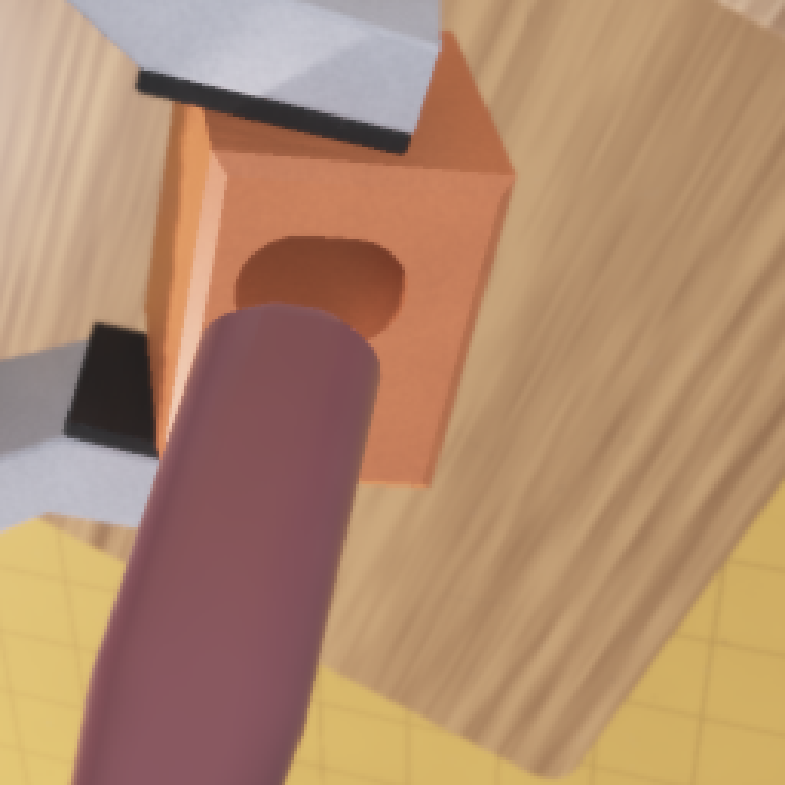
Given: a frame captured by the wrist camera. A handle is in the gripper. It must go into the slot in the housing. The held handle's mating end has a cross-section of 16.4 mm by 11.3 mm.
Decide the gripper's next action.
Swing the handle's rear end 17.8° to the right and 3.5° nearer to the camera, pivoting on its leading end. Turn it 5.6° clockwise, as seen from its rear end. Shift the handle 3 mm to the right and 11 mm further from the camera. Then guide it straight in.
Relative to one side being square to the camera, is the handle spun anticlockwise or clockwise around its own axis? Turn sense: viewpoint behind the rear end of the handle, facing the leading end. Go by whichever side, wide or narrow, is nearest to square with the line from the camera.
Anticlockwise
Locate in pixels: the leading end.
[296, 334]
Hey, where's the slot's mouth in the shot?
[320, 292]
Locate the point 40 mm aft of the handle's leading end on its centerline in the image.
[203, 675]
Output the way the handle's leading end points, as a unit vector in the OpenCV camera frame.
[0.24, -0.71, 0.66]
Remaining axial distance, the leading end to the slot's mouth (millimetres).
23 mm
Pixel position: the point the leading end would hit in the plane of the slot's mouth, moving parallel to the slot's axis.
[269, 208]
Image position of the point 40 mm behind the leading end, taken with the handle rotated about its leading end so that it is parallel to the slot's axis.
[362, 636]
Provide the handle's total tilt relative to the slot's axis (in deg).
18.1°
